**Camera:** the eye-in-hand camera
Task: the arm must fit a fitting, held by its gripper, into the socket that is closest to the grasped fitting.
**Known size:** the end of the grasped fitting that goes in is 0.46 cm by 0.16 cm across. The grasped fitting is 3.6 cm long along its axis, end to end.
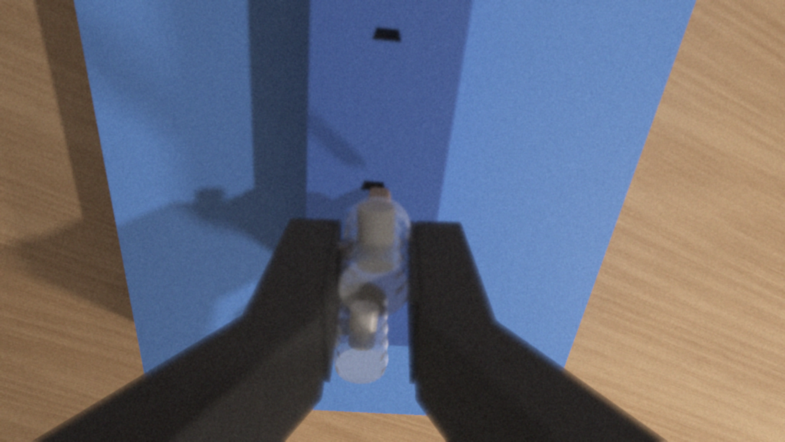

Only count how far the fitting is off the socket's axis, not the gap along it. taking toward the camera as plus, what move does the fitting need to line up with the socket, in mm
-1 mm
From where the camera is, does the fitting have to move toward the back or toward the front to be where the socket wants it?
back
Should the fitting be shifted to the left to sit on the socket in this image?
Yes
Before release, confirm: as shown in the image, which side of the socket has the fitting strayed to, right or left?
Right
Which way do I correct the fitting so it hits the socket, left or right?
left
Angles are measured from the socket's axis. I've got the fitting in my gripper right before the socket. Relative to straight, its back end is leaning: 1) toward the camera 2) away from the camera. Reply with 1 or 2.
1
